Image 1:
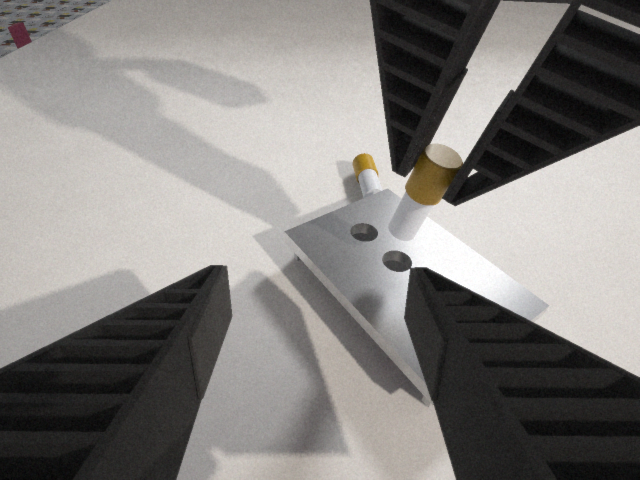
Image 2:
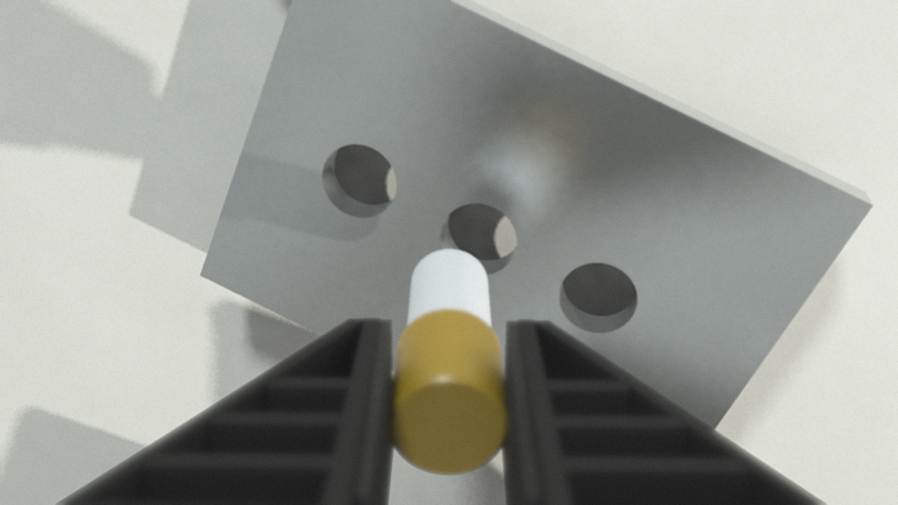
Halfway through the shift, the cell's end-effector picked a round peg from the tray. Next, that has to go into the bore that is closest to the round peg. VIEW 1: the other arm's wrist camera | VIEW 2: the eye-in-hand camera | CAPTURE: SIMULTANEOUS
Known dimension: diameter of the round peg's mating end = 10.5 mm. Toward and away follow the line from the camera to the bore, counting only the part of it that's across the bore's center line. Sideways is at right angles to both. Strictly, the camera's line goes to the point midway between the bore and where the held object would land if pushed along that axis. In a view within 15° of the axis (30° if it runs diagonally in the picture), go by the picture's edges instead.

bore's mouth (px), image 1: (397, 260)
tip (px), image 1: (401, 229)
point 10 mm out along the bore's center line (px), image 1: (401, 242)
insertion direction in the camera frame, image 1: [-0.04, 0.73, 0.68]
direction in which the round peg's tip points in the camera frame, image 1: [-0.20, 0.63, 0.75]
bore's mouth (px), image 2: (478, 239)
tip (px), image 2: (449, 284)
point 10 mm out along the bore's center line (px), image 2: (465, 266)
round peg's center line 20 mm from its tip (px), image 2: (448, 358)
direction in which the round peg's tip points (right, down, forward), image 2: [0.00, -0.41, 0.91]
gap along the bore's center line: 16 mm
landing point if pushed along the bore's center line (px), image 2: (471, 240)
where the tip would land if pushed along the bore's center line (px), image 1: (394, 260)
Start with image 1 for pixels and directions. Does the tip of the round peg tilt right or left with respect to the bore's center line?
left
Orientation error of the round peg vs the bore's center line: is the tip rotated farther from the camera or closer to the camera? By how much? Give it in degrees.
3.6° farther
